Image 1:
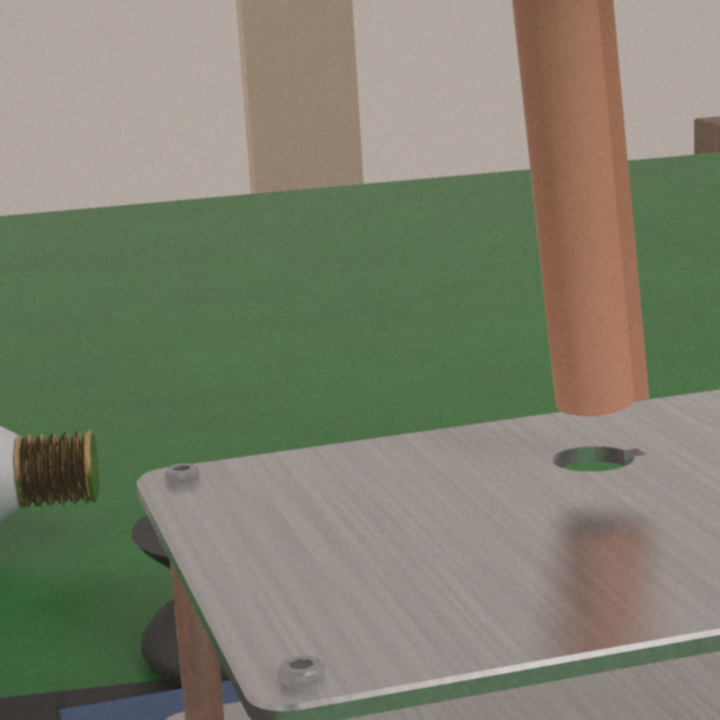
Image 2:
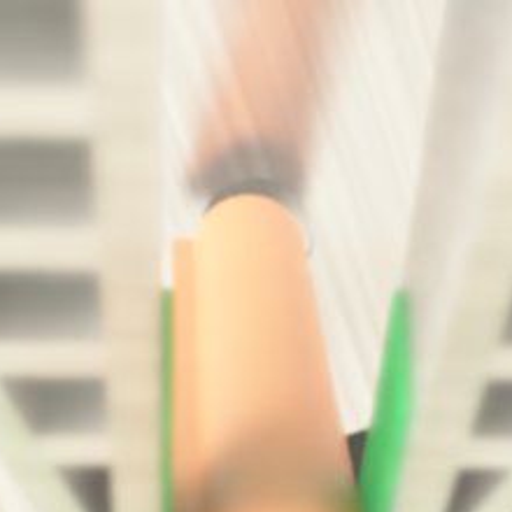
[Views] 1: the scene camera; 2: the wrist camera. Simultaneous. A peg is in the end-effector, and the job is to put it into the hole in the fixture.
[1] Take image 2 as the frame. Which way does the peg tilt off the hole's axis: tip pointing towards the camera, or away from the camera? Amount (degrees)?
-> 6° away
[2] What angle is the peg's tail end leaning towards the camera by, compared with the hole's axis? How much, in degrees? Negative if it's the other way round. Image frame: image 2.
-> 6
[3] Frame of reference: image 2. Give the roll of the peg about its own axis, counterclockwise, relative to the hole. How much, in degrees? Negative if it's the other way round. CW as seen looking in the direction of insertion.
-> -22
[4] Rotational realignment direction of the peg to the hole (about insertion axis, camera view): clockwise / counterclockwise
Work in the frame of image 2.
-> counterclockwise
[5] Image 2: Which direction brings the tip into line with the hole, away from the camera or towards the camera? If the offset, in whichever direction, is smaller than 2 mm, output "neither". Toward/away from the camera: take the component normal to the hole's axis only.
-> neither
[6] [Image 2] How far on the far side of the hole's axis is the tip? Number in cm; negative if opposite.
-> -0.14
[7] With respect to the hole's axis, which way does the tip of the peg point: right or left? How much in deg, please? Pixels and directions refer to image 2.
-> 4° left
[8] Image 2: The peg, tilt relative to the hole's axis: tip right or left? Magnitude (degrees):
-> 4° left
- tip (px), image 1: (595, 401)
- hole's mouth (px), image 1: (592, 458)
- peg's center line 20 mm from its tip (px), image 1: (579, 241)
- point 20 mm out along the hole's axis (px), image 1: (588, 298)
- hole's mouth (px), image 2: (257, 236)
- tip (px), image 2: (248, 254)
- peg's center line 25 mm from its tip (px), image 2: (259, 355)
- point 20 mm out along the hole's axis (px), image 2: (248, 331)
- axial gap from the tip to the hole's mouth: 0.77 cm
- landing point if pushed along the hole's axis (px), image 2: (251, 219)
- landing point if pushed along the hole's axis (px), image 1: (597, 462)
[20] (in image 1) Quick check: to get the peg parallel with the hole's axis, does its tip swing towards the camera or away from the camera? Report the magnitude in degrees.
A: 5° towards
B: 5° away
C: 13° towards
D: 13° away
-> A
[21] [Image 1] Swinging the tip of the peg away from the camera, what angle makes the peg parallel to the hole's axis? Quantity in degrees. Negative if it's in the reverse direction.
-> -5
